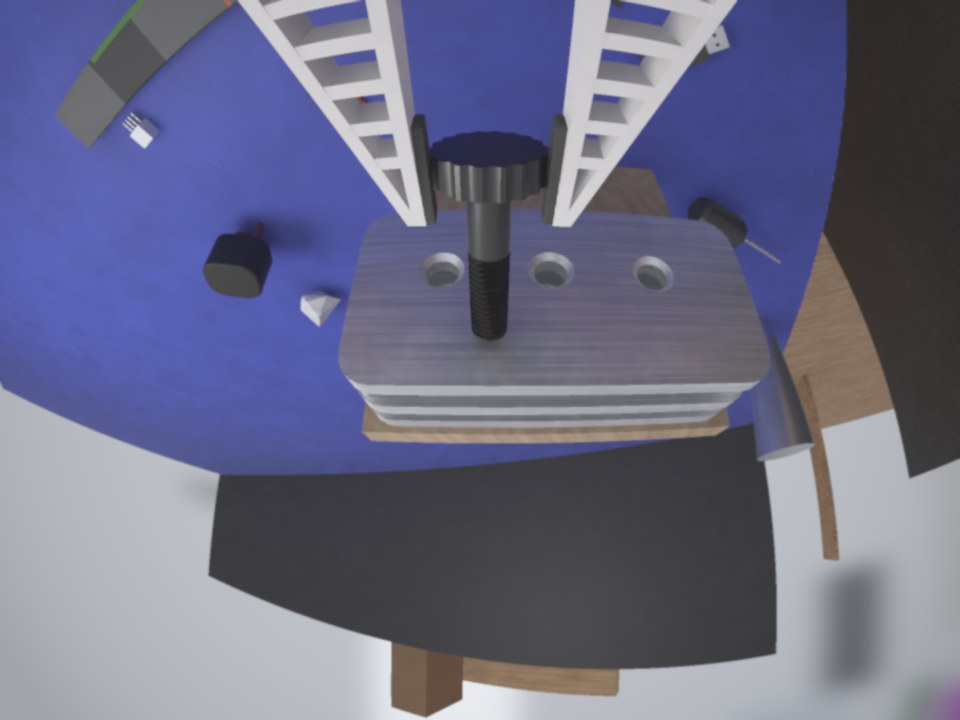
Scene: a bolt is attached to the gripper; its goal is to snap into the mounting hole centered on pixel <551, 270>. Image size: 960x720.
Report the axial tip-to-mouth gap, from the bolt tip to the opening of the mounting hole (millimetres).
3

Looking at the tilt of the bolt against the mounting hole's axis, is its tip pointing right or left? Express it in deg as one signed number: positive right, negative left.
1

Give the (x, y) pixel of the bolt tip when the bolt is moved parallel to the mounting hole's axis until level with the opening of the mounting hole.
[489, 334]

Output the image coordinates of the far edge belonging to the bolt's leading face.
[491, 317]

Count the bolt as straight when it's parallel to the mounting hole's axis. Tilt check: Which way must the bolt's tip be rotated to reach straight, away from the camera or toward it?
The tip must be rotated 15° away from the camera.

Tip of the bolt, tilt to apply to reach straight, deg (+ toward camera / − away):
-15°

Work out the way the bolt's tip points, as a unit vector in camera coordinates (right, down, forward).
[0.02, 0.67, 0.75]

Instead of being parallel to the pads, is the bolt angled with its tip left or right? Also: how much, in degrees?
0°

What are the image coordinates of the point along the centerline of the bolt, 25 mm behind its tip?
[489, 251]

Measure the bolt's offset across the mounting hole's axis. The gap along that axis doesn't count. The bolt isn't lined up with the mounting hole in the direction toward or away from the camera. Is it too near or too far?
Too near

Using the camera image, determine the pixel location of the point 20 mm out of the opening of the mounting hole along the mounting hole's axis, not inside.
[559, 224]

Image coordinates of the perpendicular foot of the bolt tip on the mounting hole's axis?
[552, 264]

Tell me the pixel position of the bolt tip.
[489, 329]
